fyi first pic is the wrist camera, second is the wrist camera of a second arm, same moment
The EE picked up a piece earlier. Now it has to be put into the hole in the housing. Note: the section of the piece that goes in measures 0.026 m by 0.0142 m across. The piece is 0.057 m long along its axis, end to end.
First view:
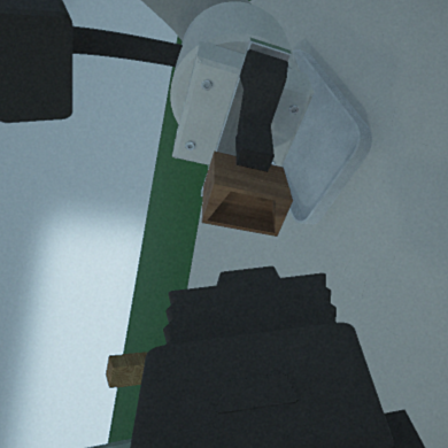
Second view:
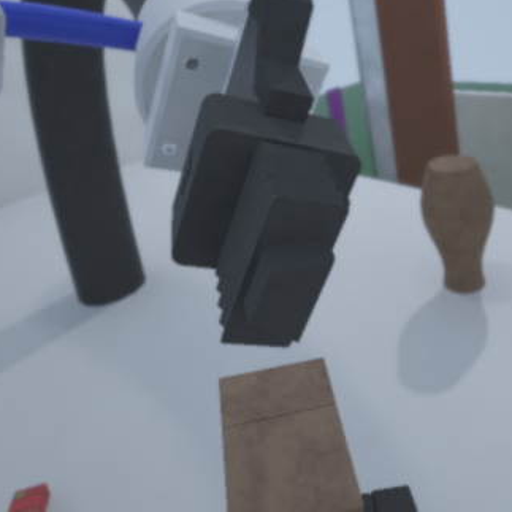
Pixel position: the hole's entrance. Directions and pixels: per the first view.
(247, 211)
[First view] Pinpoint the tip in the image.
(248, 284)
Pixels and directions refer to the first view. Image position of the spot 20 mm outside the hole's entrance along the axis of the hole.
(251, 249)
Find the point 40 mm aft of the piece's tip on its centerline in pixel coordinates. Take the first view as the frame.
(260, 417)
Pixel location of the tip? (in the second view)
(288, 302)
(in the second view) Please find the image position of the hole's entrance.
(277, 423)
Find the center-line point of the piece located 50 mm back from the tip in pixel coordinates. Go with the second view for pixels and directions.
(259, 181)
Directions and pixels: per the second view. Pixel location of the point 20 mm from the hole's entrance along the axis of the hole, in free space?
(263, 336)
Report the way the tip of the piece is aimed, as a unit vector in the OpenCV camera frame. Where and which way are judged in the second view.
[0.23, 0.47, -0.85]
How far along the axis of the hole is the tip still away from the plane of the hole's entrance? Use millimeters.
28.5 mm
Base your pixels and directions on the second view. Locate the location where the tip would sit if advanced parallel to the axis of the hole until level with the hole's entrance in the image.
(314, 416)
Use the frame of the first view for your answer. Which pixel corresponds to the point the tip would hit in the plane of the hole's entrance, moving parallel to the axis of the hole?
(243, 226)
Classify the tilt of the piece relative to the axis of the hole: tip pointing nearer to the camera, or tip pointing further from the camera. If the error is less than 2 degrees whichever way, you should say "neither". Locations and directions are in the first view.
neither
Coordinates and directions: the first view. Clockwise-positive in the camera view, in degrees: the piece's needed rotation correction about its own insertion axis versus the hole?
21.4°
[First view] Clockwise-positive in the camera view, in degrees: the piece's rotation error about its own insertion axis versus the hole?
-21.4°
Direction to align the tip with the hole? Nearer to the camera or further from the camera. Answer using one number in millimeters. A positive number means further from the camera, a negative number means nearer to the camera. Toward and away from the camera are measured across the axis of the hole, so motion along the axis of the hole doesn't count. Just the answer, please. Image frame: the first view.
-6.4
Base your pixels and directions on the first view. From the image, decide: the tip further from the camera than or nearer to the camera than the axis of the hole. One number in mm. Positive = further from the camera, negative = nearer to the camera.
6.4
